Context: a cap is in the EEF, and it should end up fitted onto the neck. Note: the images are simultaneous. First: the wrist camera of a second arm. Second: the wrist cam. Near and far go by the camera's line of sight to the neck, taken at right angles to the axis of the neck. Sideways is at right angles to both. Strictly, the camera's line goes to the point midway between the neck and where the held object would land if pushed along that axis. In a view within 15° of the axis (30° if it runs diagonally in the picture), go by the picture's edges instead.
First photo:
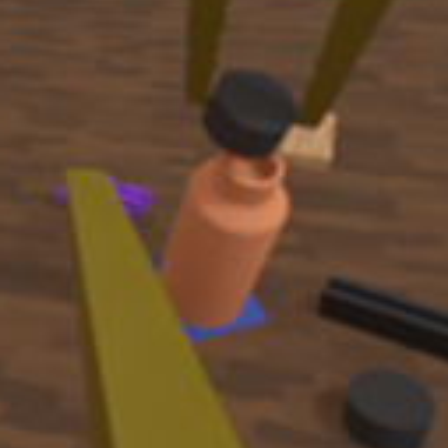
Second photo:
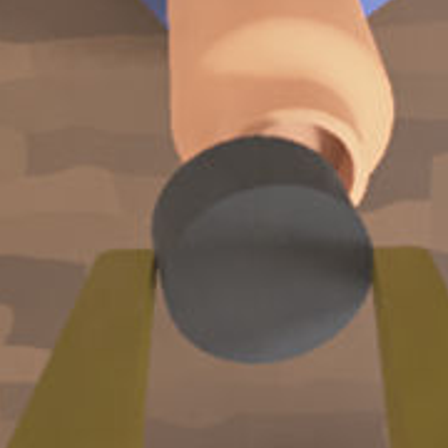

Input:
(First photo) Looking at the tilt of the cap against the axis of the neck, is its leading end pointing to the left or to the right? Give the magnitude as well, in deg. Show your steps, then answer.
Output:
Leading end at [240, 128]
10 mm back along its center line: [253, 106]
If it were straight, that would be at [249, 104]
The difference has a component of 4.2 px to the right
At about 3.43 px/mm, that's 4.2 / 3.43 = 1.2 mm
Its tail end leans asin(1.2 / 10) = 7° that way, so its leading end points to the left
Answer: Left, 7°
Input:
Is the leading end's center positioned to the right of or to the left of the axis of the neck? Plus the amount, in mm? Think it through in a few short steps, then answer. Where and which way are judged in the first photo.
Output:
Leading end at [240, 128], neck at [251, 162]
Gap along the axis ≈ 12.2 mm
Pushed straight on, it lands at [230, 154]
Its miss has a component of 22.0 px to the left
Scale that way ≈ 3.24 px/mm
Offset = 22.0 / 3.24 = 6.8 mm
Answer: Left, 6.8 mm
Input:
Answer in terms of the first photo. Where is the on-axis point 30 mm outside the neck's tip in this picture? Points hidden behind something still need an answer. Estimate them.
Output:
[279, 93]
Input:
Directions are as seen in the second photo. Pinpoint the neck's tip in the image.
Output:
[294, 177]
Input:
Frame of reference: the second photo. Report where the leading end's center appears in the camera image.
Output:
[250, 223]
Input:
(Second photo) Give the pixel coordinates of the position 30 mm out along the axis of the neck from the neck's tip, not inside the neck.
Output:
[318, 306]
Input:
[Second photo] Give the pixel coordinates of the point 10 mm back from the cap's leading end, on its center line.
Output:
[266, 266]
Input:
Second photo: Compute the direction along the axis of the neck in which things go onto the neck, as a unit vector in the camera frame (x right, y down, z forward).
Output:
[-0.08, -0.55, 0.83]
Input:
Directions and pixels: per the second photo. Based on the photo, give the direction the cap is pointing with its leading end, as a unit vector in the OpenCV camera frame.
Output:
[-0.20, -0.54, 0.82]
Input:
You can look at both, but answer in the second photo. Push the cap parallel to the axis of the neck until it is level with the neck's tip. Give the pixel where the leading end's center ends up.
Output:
[244, 175]
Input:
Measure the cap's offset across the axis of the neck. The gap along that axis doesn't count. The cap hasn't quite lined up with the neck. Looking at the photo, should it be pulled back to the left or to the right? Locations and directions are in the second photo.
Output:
It should be pulled back to the right.
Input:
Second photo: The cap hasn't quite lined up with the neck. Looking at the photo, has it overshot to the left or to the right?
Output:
It has overshot to the left.
